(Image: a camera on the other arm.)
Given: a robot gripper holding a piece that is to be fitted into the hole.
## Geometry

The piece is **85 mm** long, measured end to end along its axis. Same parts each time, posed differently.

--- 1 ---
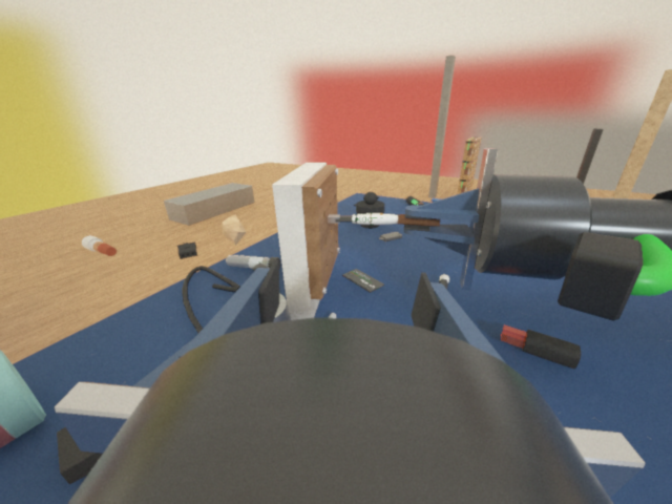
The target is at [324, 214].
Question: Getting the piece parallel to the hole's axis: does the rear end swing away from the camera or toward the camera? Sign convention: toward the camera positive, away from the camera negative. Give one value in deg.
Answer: 3
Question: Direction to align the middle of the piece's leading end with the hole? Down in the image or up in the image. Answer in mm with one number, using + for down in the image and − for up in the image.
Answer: -3.3
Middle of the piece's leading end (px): [328, 218]

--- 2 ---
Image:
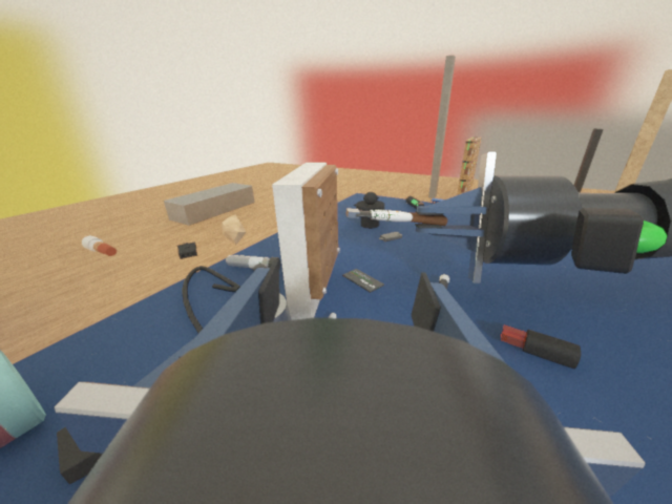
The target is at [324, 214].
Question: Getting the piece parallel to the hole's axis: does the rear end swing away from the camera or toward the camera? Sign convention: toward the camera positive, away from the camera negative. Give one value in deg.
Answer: 21
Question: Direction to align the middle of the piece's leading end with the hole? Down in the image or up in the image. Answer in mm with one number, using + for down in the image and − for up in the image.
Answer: 1.9
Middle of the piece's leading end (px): [347, 212]

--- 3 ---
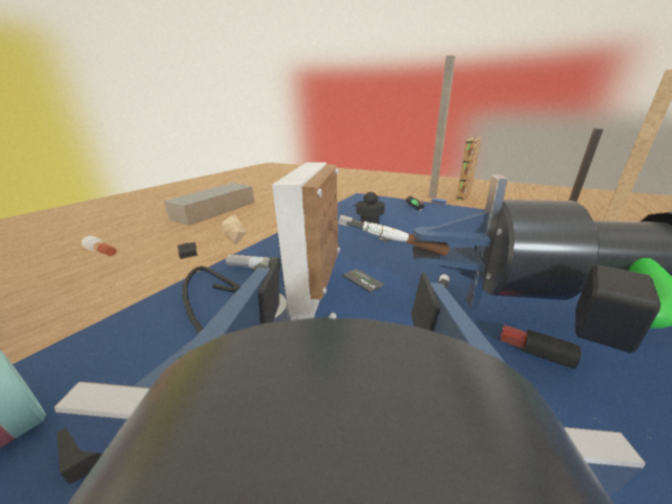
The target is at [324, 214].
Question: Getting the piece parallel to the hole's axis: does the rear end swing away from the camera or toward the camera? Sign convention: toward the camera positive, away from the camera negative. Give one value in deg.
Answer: 5
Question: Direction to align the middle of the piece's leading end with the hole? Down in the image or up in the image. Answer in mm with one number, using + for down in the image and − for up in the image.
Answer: -3.3
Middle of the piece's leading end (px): [339, 219]

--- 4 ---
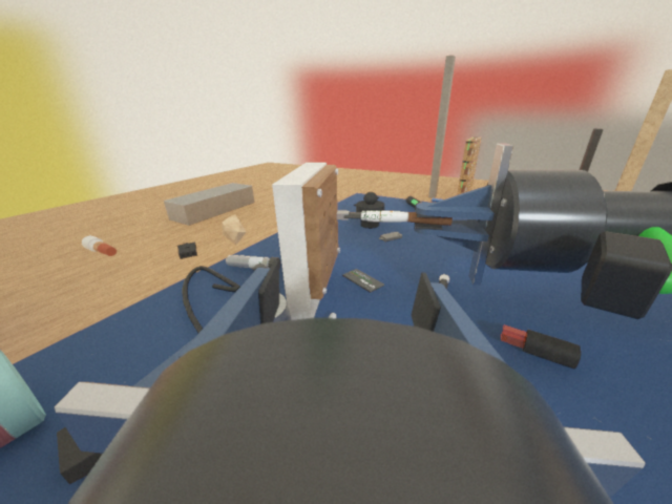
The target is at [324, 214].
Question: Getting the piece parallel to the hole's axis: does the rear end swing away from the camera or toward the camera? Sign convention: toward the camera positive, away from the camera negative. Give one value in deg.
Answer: 0
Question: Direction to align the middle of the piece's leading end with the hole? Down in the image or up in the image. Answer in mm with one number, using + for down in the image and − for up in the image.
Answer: 0.0
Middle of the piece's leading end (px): [337, 215]

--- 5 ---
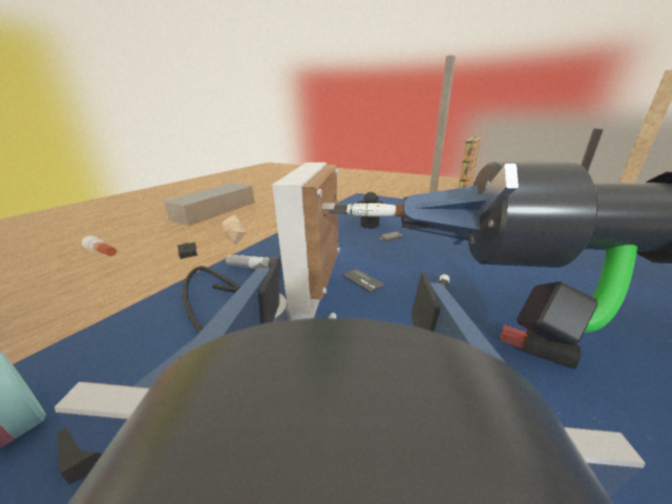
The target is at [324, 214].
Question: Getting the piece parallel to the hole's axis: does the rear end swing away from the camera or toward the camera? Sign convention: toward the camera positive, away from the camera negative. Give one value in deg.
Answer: 0
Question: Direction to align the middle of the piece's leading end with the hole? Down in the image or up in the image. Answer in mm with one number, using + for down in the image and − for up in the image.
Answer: 4.6
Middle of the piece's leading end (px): [322, 208]

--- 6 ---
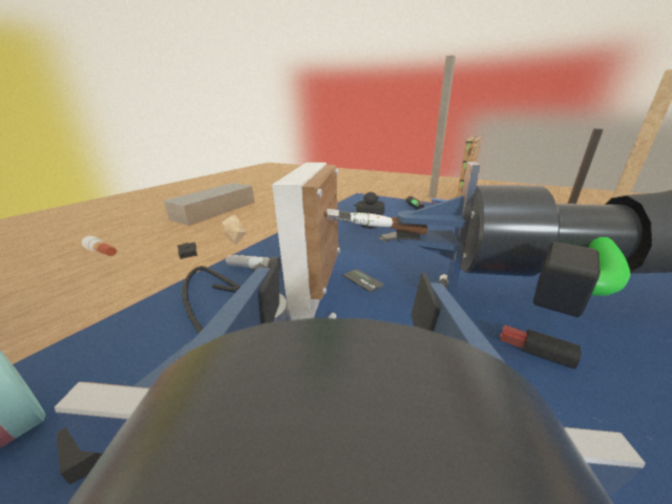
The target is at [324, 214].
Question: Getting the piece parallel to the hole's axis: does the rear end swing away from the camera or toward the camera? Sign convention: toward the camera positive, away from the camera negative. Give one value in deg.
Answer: 19
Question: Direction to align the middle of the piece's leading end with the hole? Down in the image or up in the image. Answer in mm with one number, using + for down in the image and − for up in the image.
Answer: 0.6
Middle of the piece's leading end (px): [326, 213]

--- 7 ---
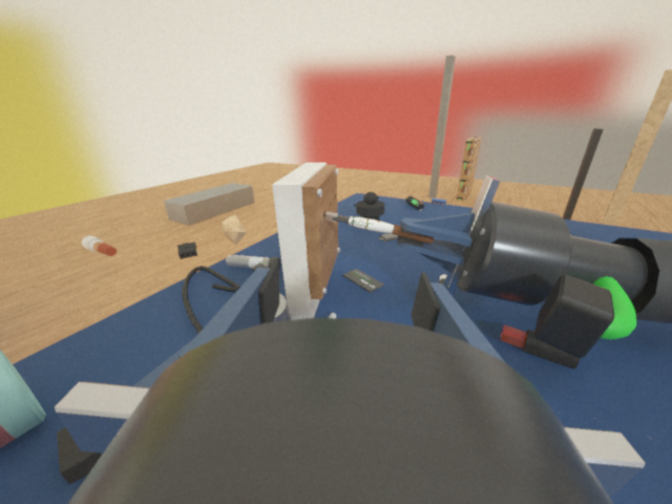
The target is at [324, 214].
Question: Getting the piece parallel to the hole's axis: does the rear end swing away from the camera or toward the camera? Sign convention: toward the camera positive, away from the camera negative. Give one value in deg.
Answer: 3
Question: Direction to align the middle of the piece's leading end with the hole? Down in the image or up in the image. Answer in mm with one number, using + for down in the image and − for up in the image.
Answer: -0.8
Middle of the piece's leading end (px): [325, 215]

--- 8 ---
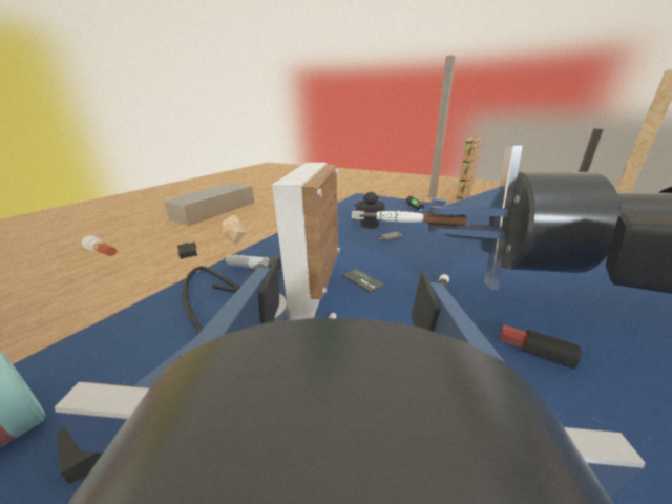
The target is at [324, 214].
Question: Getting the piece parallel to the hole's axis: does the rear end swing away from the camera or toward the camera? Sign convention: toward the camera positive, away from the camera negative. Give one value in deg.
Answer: 4
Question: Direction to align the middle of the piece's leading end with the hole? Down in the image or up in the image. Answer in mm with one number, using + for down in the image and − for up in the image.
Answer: 0.6
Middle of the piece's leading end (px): [352, 214]
